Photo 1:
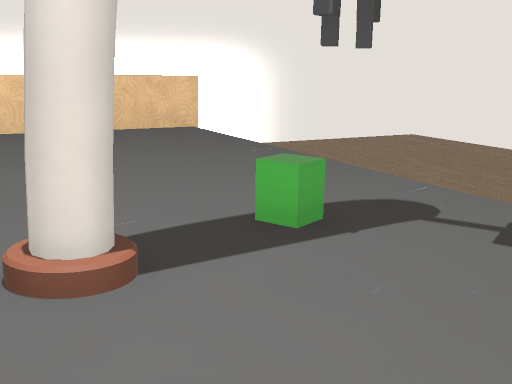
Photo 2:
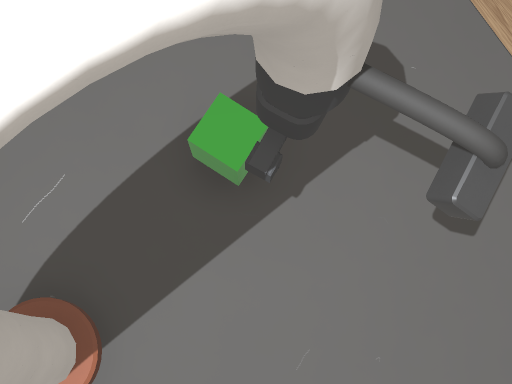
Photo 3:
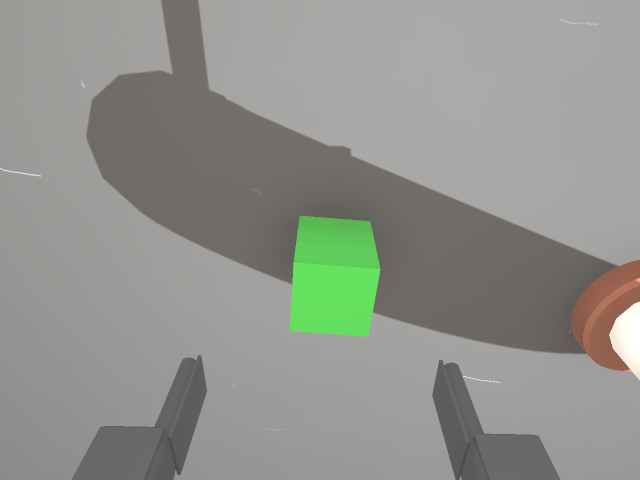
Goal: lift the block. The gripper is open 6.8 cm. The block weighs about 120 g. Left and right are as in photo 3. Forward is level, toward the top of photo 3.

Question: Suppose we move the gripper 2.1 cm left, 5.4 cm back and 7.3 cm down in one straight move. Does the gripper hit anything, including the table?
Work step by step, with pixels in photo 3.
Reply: Path of the gripper's tip: [319, 375] to [280, 343]
Height above the table: 16.1 cm to 8.9 cm
Nothing is in the way.
Answer: No

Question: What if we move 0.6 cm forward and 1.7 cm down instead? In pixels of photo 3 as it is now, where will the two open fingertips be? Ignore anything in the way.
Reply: [214, 319] and [426, 323]

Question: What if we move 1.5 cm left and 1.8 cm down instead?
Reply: [173, 331] and [377, 335]
